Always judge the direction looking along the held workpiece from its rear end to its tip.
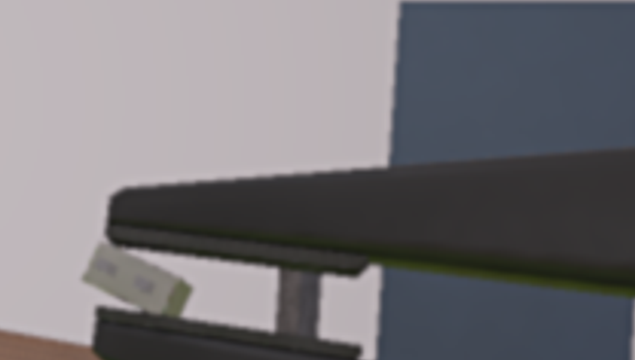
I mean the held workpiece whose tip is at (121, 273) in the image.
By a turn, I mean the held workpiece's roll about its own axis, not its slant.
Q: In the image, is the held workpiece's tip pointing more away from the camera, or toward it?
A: toward
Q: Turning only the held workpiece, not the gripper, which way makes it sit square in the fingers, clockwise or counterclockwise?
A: clockwise
